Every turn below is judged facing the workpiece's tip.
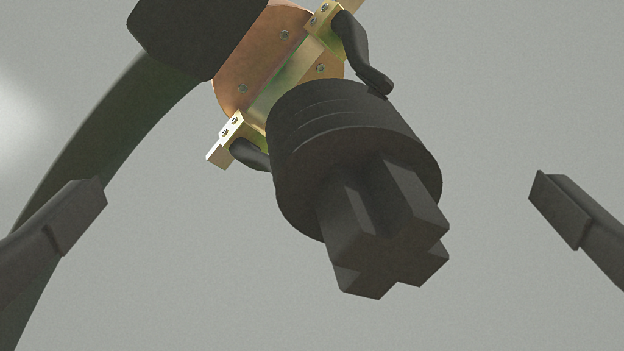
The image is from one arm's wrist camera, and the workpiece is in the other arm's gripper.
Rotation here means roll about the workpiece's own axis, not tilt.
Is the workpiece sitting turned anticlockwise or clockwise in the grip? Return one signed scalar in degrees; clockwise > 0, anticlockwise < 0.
-13
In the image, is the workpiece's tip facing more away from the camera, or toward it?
Toward
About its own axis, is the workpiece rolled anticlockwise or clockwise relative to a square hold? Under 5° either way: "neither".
Anticlockwise
